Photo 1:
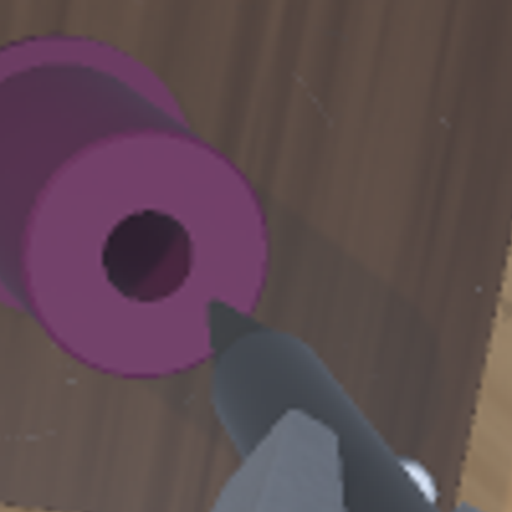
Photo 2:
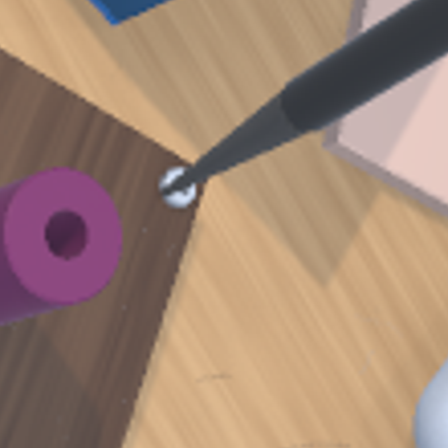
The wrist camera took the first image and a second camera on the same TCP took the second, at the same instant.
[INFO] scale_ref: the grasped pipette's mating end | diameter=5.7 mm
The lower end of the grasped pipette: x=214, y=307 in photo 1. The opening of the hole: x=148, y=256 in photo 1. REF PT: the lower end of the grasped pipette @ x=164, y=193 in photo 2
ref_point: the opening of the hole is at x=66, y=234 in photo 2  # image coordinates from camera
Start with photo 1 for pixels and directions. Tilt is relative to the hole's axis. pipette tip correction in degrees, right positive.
-8
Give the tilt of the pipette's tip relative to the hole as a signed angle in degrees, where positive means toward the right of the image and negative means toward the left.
+8°
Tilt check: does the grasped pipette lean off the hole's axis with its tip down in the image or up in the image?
Down
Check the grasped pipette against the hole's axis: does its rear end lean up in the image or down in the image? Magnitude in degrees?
Up, 4°
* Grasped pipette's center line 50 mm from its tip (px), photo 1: x=306, y=444
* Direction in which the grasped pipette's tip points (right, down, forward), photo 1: [-0.13, -0.23, 0.96]
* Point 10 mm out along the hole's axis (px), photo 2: x=110, y=219
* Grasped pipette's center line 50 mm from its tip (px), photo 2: x=402, y=44
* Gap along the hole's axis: 22 mm
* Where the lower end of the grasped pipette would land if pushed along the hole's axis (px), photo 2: x=65, y=227
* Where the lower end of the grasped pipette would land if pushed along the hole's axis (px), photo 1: x=143, y=243
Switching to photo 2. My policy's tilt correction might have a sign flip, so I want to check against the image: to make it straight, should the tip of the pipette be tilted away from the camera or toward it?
The tip should be tilted toward the camera.
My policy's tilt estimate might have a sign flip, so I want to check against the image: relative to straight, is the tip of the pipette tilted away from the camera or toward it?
The tip is tilted away from the camera.
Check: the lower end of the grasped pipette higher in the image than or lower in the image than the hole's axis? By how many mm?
Higher, 1 mm
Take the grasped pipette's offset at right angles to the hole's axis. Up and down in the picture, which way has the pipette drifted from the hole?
Up
